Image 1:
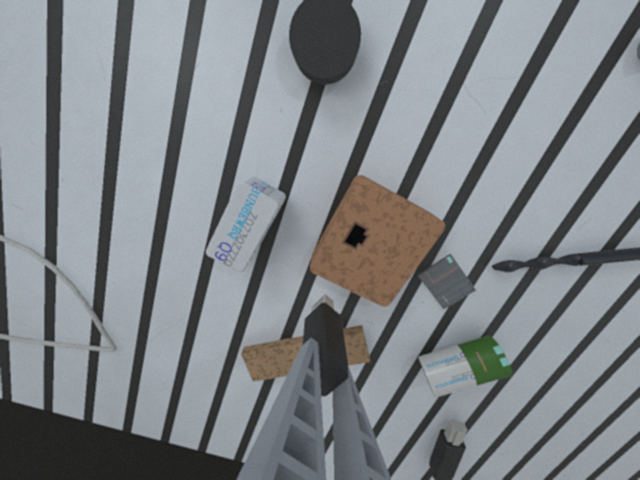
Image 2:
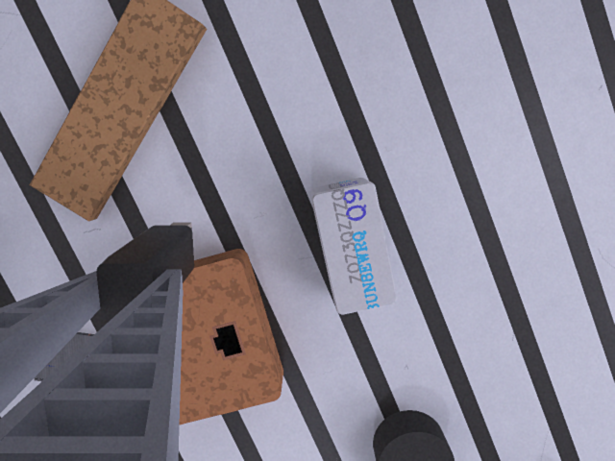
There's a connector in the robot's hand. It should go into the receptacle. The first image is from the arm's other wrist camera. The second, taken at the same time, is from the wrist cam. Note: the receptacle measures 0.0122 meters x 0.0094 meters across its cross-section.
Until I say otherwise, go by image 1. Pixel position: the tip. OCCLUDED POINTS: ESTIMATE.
(322, 303)
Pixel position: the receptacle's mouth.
(355, 235)
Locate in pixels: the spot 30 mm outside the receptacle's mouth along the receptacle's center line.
(361, 257)
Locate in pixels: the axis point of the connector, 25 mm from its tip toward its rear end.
(323, 329)
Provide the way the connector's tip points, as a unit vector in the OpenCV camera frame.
[-0.01, -0.30, 0.95]
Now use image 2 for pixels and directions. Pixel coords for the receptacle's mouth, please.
(229, 340)
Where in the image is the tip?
(183, 237)
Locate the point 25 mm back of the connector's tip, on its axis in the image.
(163, 257)
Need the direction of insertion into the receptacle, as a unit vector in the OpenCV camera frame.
[0.01, -0.18, 0.98]
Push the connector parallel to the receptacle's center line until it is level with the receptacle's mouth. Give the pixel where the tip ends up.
(186, 235)
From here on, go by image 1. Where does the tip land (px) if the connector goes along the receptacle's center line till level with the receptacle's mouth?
(322, 299)
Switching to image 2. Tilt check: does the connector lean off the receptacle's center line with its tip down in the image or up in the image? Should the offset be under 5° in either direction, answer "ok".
ok
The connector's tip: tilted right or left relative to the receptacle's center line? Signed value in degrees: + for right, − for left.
0
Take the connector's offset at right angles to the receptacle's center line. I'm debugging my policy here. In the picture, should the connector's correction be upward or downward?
Downward
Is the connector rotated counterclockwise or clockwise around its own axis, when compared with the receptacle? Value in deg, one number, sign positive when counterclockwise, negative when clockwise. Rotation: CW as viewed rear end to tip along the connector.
-15
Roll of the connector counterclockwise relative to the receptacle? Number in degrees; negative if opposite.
-15
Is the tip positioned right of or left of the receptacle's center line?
Left
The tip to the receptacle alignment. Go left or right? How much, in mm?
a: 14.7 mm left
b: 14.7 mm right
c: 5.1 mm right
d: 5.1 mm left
b
